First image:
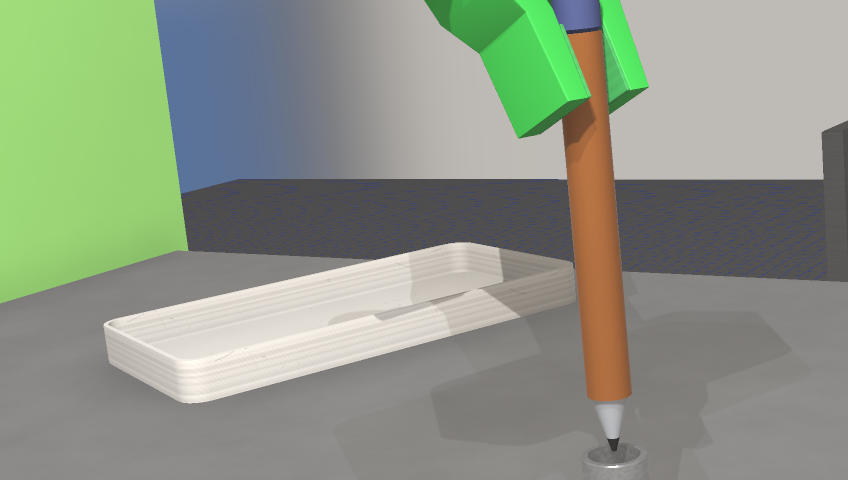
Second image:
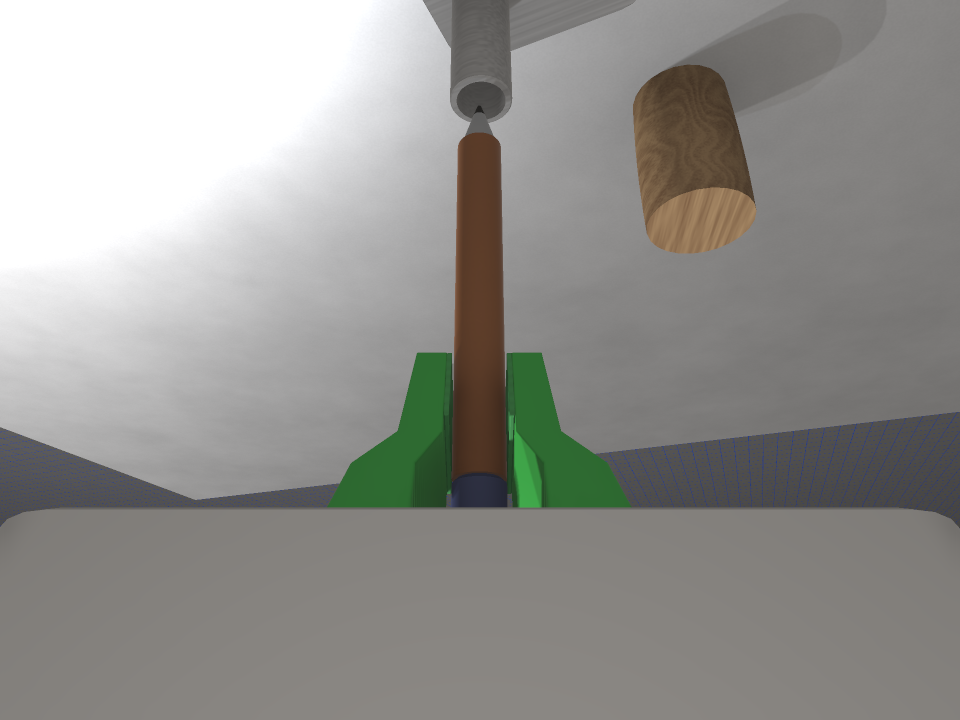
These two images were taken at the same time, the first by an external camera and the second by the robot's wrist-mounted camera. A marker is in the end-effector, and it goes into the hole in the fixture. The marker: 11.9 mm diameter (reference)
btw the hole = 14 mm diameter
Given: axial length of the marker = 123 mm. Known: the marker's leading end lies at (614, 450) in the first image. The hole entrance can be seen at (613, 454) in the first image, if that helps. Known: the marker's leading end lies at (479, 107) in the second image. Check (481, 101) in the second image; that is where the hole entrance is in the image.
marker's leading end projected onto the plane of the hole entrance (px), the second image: (479, 103)
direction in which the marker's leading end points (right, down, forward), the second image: [0.00, -0.89, 0.45]
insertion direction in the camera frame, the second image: [0.00, -0.90, 0.44]
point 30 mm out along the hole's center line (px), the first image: (605, 345)
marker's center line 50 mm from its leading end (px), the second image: (479, 250)

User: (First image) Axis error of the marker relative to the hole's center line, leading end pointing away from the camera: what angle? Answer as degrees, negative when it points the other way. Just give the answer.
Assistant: 0
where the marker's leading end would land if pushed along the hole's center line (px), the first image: (614, 455)
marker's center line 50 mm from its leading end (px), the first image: (598, 267)

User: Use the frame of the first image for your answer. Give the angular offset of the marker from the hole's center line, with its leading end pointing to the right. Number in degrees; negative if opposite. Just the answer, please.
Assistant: 0

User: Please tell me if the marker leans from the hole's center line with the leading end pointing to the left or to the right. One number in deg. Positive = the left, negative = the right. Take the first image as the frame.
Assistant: 0
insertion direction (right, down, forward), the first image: [0.10, 0.98, 0.19]
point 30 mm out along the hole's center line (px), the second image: (481, 183)

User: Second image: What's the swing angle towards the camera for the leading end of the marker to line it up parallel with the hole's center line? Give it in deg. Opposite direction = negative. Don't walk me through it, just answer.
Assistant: +1

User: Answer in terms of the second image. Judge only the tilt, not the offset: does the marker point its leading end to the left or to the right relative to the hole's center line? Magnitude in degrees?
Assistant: 0°
